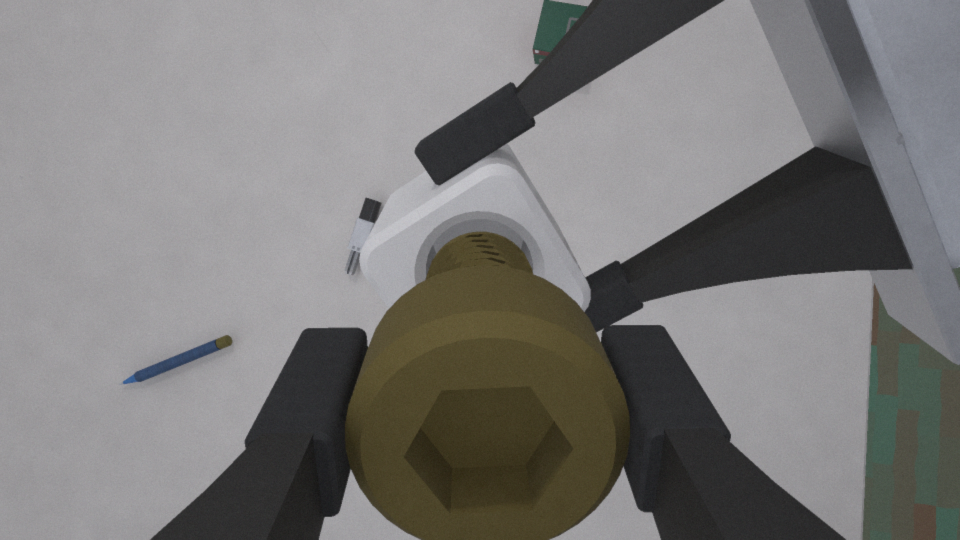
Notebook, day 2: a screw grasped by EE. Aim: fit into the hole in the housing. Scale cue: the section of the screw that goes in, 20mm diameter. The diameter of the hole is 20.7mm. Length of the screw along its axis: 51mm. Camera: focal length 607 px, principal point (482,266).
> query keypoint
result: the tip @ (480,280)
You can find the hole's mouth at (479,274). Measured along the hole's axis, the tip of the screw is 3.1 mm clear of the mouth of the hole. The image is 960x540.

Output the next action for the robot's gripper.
It's lined up and straight, so push it straight in.
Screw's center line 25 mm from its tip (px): (483,341)
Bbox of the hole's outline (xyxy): [425, 222, 533, 323]
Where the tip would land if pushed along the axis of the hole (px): (479,274)
